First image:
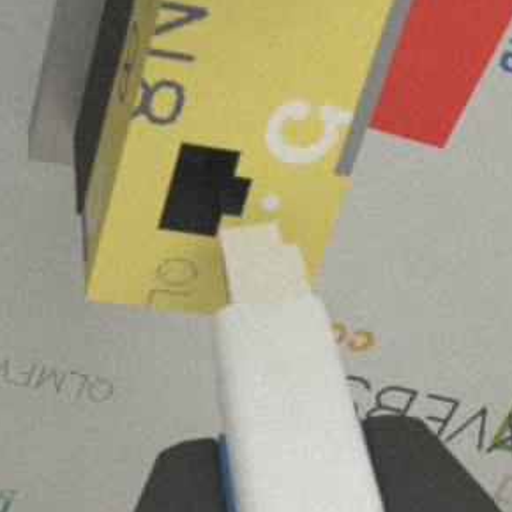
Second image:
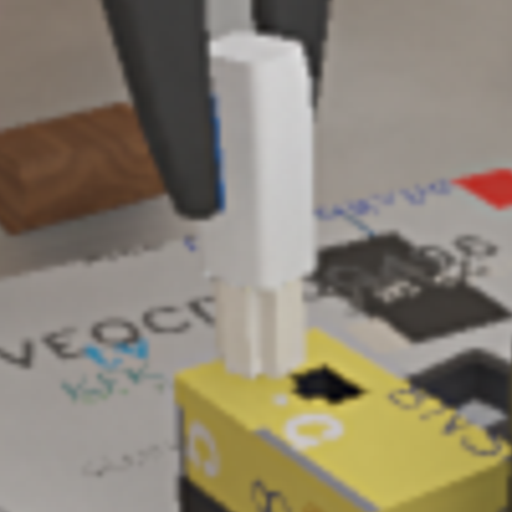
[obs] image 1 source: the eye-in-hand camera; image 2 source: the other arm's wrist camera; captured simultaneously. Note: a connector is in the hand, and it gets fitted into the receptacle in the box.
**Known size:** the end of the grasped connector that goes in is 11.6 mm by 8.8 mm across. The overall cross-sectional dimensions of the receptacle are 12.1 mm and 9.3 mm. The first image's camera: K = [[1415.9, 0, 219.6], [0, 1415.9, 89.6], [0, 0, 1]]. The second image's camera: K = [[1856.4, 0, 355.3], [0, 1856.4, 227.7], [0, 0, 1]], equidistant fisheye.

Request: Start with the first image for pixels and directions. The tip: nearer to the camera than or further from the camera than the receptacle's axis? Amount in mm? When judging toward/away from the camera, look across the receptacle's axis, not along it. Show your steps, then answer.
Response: The first image: tip at (251, 265), receptacle at (198, 190)
The second image: tip at (260, 361), receptacle at (328, 384)
Let g be the gap along the axis, d the offset away from the first image's camera, and s the offset to the right in the first image
s ≈ 4.3 mm
In the first image it looks 9.5 mm out along the axis: 0.57 g + 0.82 d - 0.02 s = 9.5
In the second image it looks 3.8 mm out along the axis: 0.88 g + 0.25 d - 0.4 s = 3.8
Solving: g = 3.7 mm, d = 9.1 mm
Final answer: Further, 9.1 mm

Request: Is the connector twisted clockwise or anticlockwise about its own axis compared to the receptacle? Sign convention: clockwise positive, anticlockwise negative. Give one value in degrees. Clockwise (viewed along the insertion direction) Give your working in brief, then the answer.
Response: Across its tip, its midline runs from (213, 270) to (289, 260)
Matched to the receptacle, that would run from (214, 260) to (287, 270)
So it's rolled about 19° anticlockwise
Final answer: -19

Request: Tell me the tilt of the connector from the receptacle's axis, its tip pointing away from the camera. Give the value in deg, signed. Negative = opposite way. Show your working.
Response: If it were straight, the connector would be seen about 38° from end-on
It's seen about 38° from end-on
Its back end leans 38 - 38 = 0°
Final answer: 0

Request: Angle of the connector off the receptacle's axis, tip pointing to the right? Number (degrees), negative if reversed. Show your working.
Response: Tip at (251, 265)
30 mm back along its center line: (292, 450)
If it were straight, that would be at (292, 451)
The difference has a component of 0.7 px to the right
At about 10.3 px/mm, that's 0.7 / 10.3 = 0.1 mm
Its back end leans asin(0.1 / 30) = 0° that way
Final answer: 0

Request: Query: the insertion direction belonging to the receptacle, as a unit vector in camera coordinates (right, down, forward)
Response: [-0.11, -0.50, 0.86]

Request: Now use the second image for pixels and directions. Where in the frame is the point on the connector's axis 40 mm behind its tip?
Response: (251, 109)

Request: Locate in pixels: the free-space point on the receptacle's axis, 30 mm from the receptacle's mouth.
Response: (323, 199)

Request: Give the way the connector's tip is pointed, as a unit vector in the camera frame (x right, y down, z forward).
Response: [0.01, 0.92, 0.40]

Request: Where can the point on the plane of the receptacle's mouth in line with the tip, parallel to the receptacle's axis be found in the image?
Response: (261, 382)

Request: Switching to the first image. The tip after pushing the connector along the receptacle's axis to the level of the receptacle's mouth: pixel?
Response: (247, 246)
